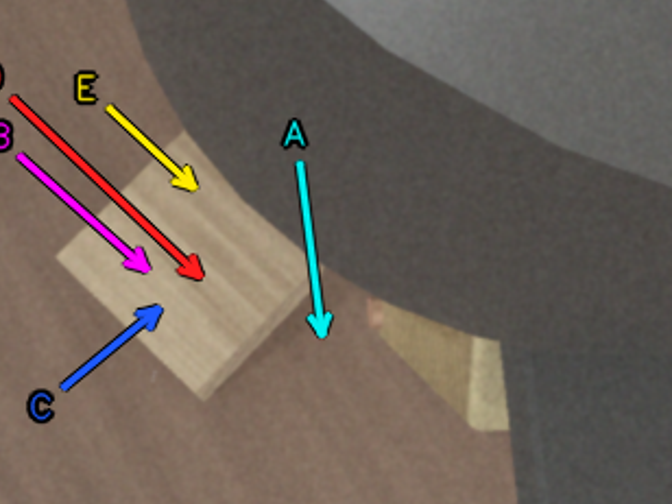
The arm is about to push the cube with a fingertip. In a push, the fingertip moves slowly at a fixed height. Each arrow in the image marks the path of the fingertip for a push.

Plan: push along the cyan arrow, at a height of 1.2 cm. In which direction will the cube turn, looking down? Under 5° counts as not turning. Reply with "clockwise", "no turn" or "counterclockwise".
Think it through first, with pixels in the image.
The push goes from [299, 163] to [321, 333].
In the image, it goes mostly down.
The center of mass is at [198, 273]. Projected to the push's height, it's at [199, 278].
The push's line passes right of the center of mass.
Pushing down, right of the center of mass, turns it clockwise.
Answer: clockwise
